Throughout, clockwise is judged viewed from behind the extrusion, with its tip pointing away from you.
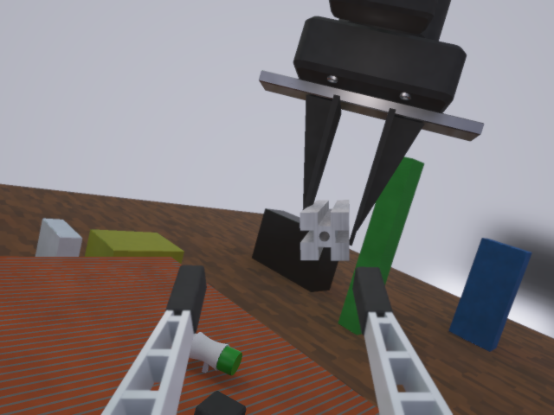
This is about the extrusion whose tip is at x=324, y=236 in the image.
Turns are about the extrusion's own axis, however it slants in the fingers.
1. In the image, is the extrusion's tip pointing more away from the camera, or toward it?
Toward

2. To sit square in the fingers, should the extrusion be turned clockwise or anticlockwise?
Anticlockwise
